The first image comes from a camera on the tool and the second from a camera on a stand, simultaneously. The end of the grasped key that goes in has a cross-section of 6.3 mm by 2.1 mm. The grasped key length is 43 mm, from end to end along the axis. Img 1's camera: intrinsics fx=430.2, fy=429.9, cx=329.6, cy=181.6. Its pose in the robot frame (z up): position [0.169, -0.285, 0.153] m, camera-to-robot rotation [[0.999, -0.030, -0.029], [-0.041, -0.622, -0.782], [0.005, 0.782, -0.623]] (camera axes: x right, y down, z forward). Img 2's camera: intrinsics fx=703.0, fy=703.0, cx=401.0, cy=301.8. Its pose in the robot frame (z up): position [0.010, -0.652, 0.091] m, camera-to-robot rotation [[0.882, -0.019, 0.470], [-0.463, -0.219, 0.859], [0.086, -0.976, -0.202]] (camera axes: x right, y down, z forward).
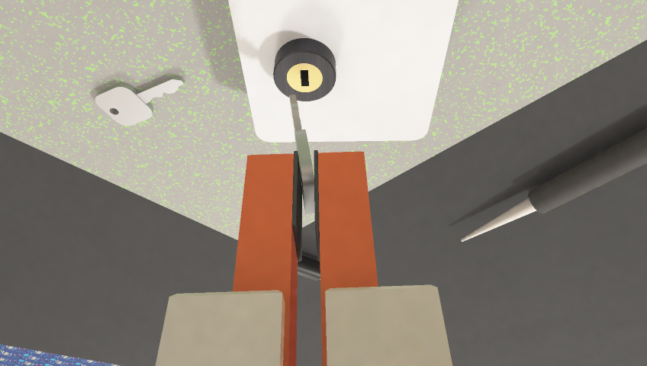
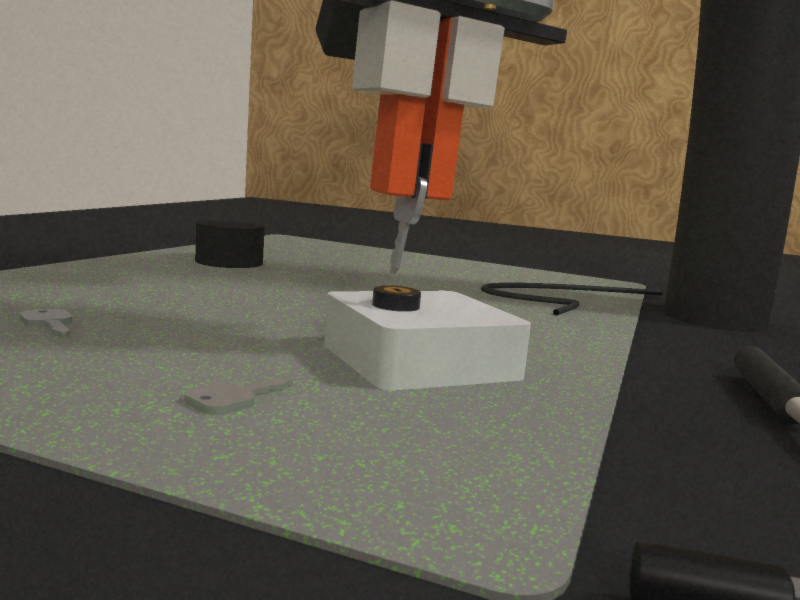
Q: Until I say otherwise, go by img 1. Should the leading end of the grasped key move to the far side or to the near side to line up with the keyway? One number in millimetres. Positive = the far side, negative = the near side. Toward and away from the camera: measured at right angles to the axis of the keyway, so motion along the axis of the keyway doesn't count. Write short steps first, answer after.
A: Img 1: tip at (292, 96), keyway at (304, 78)
Img 2: tip at (392, 273), keyway at (397, 289)
Let g be the gap along the axis, d the offset away from img 1's camera, and s the offset to the right in img 1
s ≈ -3.7 mm
In img 1 it looks 6.4 mm out along the axis: 0.62 g + 0.79 d + 0.02 s = 6.4
In img 2 it looks 7.1 mm out along the axis: 0.98 g - 0.17 d + 0.06 s = 7.1
Solving: g = 7.8 mm, d = 2.1 mm
=> -2.1
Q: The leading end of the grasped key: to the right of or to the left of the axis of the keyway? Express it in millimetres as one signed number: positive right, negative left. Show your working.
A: Tip at (292, 96), keyway at (304, 78)
Gap along the axis ≈ 7.9 mm
Pushed straight in, it lands at (293, 81)
Its miss has a component of 10.7 px left
Scale that way ≈ 2.91 px/mm
Offset = 10.7 / 2.91 = 3.7 mm
=> -3.7
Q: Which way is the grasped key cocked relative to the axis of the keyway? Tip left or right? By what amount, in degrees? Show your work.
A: Tip at (292, 96)
30 mm back along its center line: (304, 163)
If it were straight, that would be at (287, 164)
The difference has a component of 16.4 px right
At about 3.43 px/mm, that's 16.4 / 3.43 = 4.8 mm
Its back end leans asin(4.8 / 30) = 9° that way, so its tip points left
=> Left, 9°
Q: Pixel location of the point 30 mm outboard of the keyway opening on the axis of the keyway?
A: (301, 141)
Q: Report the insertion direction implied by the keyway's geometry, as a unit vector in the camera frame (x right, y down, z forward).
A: [-0.01, -0.78, 0.62]
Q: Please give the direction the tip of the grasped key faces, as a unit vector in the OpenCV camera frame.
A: [-0.16, -0.77, 0.61]
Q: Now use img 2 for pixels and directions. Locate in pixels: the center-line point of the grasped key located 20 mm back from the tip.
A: (402, 229)
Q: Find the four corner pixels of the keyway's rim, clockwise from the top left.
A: (391, 288), (396, 288), (403, 291), (397, 291)
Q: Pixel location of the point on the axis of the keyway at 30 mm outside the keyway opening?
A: (403, 223)
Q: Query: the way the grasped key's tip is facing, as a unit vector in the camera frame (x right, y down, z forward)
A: [-0.23, 0.96, 0.13]
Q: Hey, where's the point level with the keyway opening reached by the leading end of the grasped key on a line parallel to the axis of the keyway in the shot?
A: (391, 290)
